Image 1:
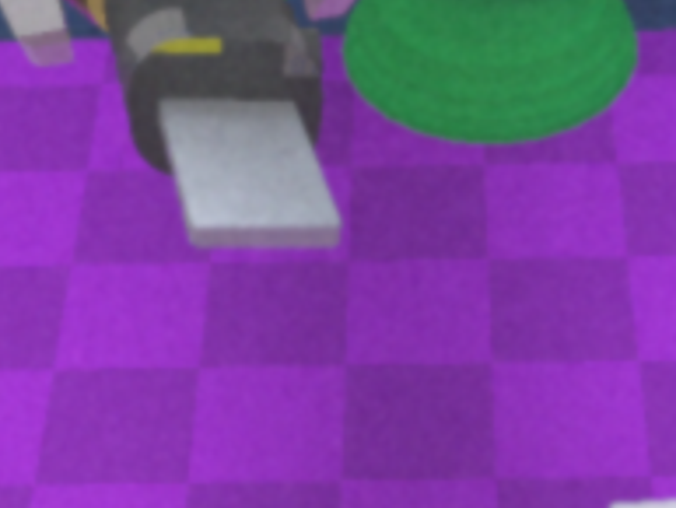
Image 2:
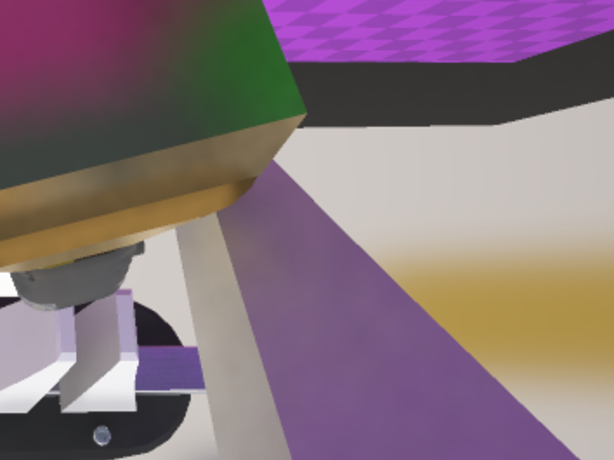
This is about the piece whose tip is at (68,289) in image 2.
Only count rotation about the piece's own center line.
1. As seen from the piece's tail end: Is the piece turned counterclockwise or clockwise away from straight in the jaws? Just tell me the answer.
counterclockwise
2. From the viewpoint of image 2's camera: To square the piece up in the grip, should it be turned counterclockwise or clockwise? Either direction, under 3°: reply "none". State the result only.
clockwise
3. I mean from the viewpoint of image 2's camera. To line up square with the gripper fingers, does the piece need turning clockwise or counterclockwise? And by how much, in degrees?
11.5° clockwise
